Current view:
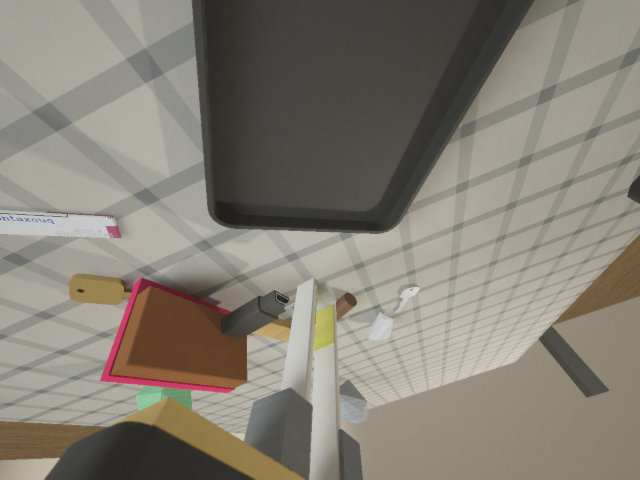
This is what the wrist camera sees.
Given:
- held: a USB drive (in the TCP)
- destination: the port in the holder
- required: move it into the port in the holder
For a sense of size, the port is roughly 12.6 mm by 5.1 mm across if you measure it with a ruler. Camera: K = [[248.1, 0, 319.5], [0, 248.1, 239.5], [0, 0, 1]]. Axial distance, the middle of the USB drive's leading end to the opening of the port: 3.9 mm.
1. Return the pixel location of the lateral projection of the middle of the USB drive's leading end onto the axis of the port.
[286, 296]

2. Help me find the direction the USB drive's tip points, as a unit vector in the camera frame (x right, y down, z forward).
[-0.87, 0.47, 0.14]

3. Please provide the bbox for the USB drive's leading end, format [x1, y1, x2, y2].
[284, 303, 294, 320]

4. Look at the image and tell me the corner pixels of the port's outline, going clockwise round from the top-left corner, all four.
[276, 293], [287, 299], [288, 305], [276, 299]

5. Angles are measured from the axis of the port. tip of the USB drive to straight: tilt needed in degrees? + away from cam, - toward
+8°

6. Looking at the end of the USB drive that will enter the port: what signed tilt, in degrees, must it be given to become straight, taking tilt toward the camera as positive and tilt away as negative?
-8°

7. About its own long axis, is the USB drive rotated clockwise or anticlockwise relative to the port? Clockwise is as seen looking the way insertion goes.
clockwise

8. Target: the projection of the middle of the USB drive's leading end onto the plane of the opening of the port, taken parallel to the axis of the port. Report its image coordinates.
[284, 314]

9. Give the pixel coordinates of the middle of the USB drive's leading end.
[289, 312]

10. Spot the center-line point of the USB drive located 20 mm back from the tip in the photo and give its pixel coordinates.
[315, 299]

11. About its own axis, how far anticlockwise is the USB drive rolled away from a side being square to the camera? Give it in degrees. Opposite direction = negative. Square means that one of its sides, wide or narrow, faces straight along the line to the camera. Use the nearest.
36

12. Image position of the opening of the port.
[282, 299]

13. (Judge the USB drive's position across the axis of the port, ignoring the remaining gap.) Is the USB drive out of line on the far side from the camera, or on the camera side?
On the camera side, 6 mm.

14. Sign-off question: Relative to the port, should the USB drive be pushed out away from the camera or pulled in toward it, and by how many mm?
Out away from the camera, 6 mm

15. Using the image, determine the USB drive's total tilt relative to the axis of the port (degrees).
8°

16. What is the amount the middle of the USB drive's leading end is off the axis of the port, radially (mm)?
12 mm
